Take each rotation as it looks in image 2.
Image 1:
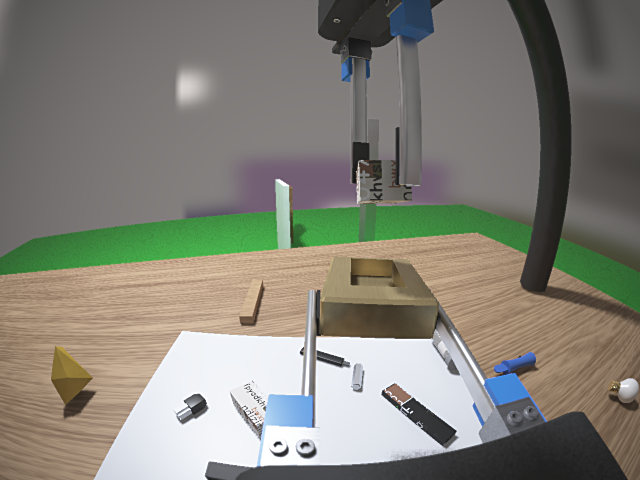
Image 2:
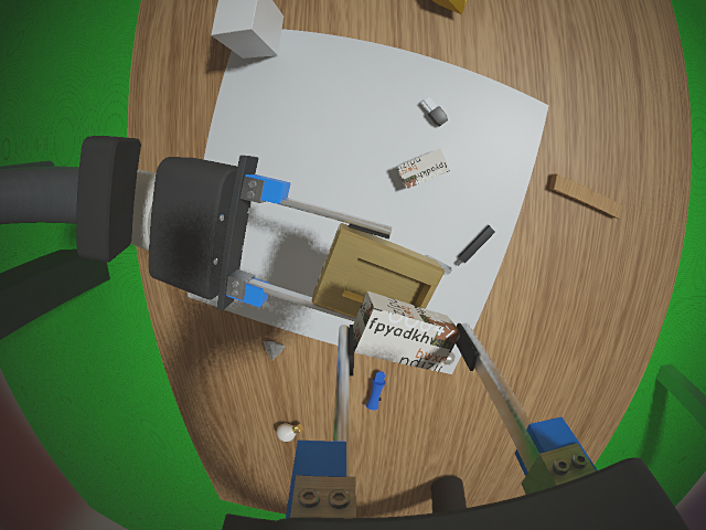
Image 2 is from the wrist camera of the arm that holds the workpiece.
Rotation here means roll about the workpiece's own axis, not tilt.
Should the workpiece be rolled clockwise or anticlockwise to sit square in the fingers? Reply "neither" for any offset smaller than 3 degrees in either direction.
anticlockwise
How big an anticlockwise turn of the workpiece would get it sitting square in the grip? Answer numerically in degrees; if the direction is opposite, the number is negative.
20
